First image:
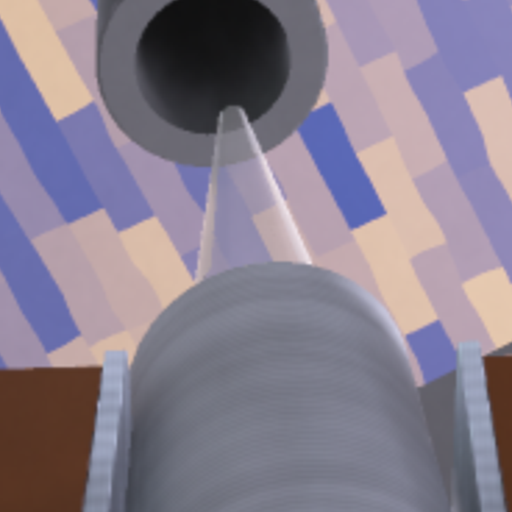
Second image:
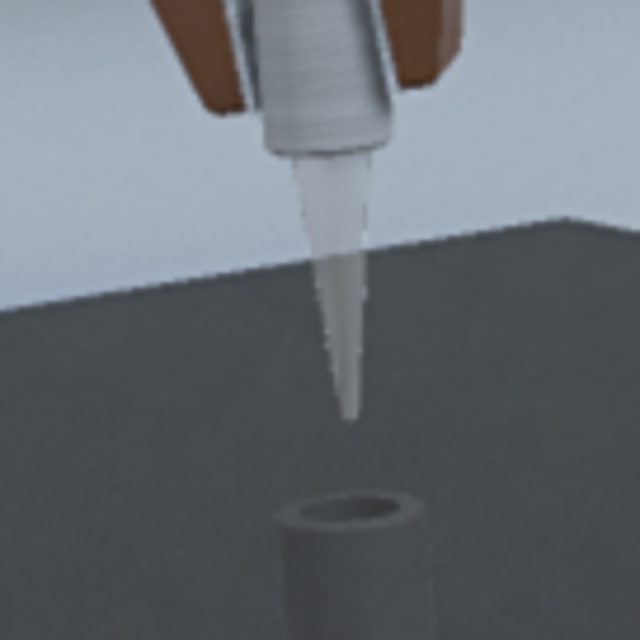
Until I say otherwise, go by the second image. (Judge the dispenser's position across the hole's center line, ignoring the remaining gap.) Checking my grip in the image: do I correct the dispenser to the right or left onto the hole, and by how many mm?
Left, 1.0 mm
